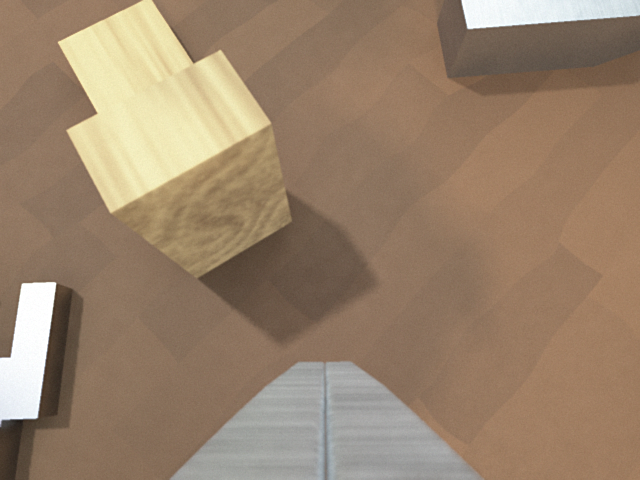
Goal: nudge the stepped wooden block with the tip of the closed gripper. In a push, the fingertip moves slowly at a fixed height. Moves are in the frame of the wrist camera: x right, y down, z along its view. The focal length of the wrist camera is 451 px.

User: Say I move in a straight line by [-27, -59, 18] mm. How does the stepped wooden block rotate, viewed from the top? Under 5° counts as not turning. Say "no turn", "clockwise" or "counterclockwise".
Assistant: counterclockwise

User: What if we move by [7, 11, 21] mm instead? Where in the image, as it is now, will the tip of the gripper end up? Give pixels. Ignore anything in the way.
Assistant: [348, 395]

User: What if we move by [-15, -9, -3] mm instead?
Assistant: [259, 343]

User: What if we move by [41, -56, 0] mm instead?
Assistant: [500, 137]

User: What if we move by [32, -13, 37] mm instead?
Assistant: [426, 301]

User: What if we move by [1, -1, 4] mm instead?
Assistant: [328, 369]

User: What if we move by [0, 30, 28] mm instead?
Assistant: [323, 454]
